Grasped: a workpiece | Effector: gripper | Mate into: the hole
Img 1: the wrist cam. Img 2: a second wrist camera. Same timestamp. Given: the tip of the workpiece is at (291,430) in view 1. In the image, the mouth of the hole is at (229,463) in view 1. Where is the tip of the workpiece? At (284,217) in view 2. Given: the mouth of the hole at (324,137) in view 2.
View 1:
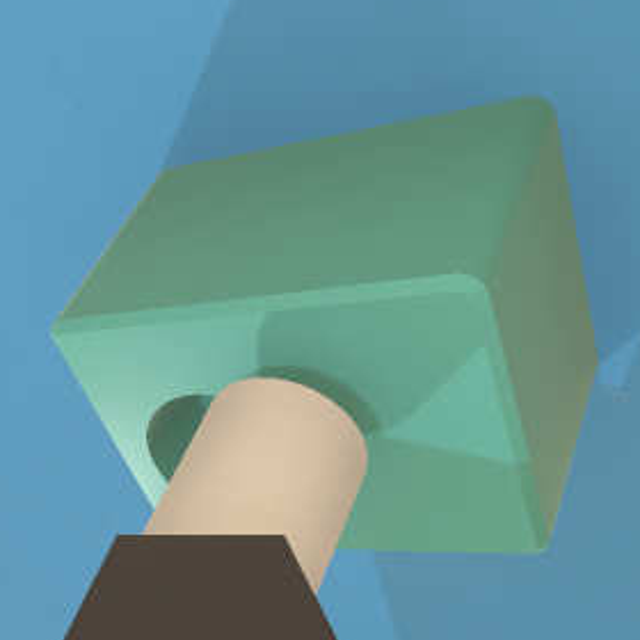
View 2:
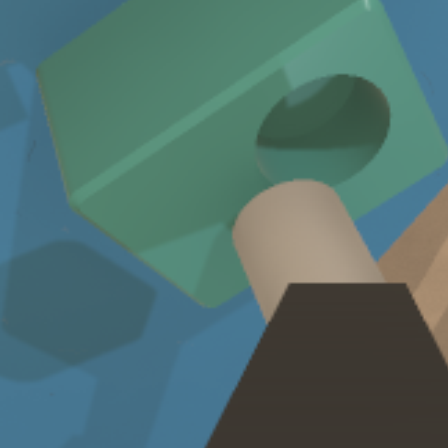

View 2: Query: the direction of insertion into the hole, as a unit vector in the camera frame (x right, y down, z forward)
[-0.37, -0.76, 0.53]
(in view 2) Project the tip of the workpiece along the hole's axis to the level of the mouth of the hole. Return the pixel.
(279,205)
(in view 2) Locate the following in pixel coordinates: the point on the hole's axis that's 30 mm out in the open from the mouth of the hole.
(397,266)
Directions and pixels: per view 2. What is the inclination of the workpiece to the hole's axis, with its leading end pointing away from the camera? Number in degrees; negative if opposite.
1.2
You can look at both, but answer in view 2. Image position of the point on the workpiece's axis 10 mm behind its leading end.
(304,256)
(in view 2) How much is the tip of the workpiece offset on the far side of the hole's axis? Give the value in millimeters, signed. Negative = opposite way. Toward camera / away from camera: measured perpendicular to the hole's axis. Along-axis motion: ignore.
9.8
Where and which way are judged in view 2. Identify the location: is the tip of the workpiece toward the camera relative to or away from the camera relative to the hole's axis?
Away
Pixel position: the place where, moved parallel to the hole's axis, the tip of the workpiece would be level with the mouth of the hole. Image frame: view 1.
(299,413)
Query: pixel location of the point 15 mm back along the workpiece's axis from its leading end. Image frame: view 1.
(248,522)
